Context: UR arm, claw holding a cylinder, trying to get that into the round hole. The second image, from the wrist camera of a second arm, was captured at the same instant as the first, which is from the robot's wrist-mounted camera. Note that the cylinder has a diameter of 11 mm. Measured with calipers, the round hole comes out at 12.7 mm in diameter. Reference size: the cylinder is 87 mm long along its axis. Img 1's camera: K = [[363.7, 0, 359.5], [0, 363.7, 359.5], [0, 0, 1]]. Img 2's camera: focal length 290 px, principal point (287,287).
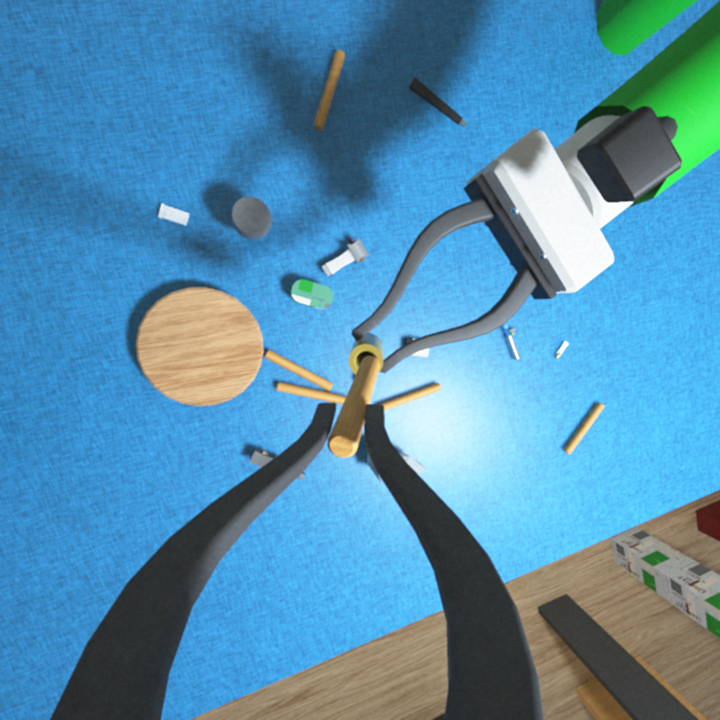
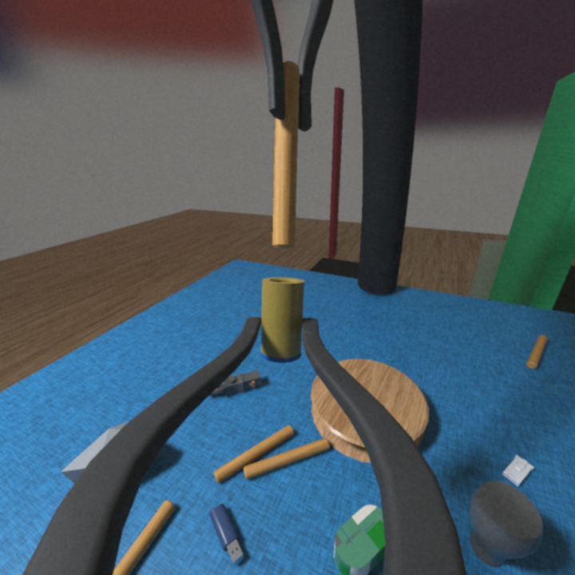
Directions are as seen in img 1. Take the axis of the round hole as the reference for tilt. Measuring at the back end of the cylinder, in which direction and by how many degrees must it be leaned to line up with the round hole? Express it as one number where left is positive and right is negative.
-5°
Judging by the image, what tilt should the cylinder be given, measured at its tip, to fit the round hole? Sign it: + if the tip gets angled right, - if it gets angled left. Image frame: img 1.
-5°
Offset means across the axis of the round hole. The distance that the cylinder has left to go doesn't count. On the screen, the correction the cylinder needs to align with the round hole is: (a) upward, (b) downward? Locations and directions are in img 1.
(b) downward
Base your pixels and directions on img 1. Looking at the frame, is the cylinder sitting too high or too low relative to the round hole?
Too high
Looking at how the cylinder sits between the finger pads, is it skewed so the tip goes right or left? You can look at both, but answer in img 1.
right
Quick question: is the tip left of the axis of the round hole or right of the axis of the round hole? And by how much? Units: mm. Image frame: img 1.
right, 3.4 mm
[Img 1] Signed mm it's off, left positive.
-3.4 mm
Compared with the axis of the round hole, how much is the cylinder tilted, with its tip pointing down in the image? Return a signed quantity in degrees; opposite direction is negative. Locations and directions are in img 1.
-5
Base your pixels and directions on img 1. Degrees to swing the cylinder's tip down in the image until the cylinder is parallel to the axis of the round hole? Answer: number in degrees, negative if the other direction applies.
5
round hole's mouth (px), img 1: (365,361)
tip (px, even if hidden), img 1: (370,364)
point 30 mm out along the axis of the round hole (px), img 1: (363,374)
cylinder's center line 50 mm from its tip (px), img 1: (357,401)
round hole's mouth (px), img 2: (283,280)
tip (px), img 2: (283,248)
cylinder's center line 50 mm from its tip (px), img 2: (286,144)
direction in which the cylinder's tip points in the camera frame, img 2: [-0.03, 1.00, 0.04]
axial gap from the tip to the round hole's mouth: 16.5 mm
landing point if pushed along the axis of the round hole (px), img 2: (282,281)
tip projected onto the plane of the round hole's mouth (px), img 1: (371,357)
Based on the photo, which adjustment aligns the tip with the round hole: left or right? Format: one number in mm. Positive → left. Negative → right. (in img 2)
-0.4
